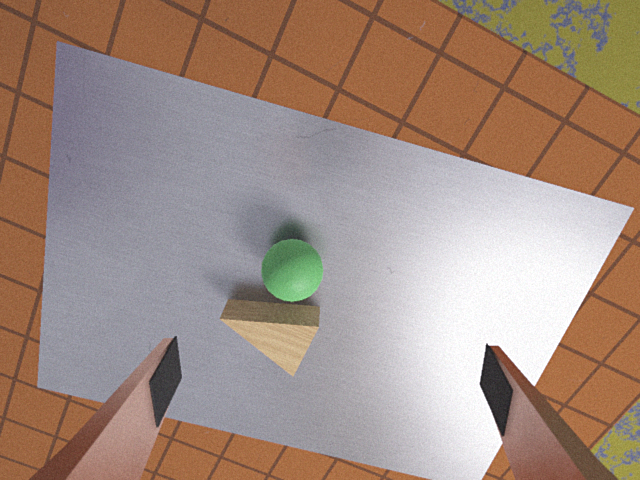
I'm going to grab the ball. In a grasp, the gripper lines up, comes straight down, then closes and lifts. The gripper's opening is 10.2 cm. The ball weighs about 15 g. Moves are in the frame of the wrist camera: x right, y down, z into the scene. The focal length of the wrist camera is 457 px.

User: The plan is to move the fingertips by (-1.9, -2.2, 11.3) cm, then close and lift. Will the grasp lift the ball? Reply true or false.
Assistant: true
